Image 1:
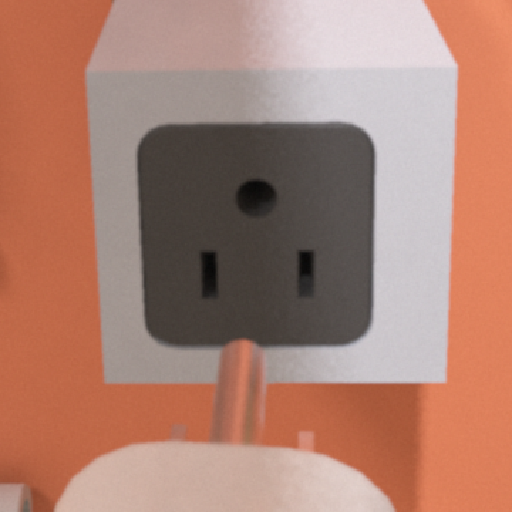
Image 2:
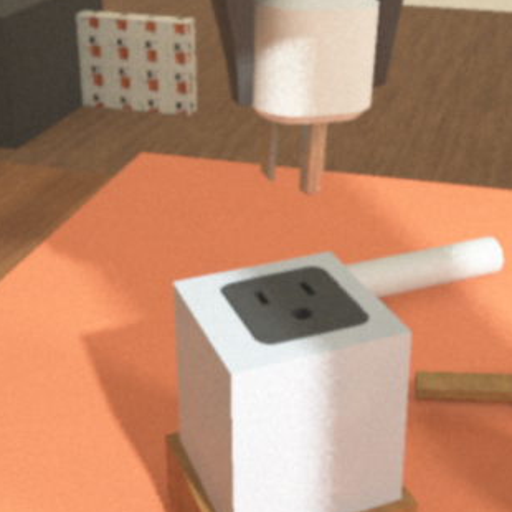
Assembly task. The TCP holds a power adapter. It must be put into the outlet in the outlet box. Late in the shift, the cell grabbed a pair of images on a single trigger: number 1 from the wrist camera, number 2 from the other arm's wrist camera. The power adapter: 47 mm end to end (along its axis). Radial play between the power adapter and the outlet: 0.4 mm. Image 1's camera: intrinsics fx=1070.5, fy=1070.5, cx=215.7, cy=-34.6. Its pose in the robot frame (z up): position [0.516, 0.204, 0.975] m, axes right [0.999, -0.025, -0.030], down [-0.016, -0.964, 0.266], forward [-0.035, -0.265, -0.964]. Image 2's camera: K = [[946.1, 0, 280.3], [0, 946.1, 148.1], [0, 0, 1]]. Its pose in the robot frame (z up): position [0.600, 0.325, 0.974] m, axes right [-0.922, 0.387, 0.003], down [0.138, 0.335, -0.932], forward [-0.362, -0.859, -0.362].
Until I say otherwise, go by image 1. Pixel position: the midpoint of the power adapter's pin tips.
(242, 408)
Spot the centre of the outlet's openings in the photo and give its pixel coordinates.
(257, 239)
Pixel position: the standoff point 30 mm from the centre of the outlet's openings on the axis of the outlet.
(259, 389)
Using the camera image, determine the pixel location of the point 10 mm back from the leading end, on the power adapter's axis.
(236, 482)
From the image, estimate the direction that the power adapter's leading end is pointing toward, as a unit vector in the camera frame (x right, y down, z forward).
[0.08, -0.27, 0.96]
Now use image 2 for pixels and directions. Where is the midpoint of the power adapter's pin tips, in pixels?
(299, 182)
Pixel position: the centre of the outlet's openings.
(292, 302)
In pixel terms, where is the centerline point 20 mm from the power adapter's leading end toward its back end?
(304, 103)
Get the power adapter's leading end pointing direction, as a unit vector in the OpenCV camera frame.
[-0.05, 0.94, 0.34]
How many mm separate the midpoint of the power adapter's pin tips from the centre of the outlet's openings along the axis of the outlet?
33 mm
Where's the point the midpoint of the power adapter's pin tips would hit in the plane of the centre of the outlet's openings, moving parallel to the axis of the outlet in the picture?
(298, 301)
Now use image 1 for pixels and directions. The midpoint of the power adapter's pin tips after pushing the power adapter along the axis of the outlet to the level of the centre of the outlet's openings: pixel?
(244, 240)
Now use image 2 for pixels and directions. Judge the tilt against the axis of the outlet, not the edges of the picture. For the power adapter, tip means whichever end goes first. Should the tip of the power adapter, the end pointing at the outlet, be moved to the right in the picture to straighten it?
Yes
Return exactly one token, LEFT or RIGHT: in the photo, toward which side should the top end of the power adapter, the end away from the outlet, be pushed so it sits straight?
LEFT
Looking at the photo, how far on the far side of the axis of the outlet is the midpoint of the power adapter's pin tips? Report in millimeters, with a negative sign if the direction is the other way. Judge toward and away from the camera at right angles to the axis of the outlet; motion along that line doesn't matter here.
1
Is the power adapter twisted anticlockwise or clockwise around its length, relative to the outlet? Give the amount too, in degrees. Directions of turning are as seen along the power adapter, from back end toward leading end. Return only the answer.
1.4° clockwise
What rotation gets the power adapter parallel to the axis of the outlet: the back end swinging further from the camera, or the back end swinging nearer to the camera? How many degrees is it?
1.5° nearer
